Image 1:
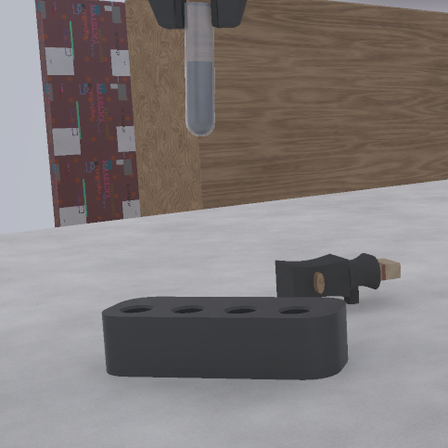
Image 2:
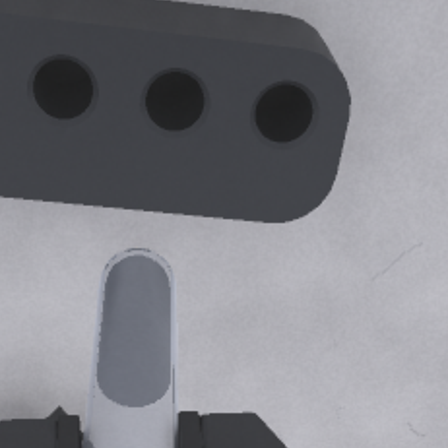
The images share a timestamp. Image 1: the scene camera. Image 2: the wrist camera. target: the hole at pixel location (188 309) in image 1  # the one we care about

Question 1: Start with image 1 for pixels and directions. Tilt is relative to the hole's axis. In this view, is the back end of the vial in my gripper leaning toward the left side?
No

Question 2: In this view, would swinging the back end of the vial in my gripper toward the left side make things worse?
No

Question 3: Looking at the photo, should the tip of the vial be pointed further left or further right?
It should be pointed further right.

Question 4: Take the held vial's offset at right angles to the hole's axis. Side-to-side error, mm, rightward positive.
8.1 mm
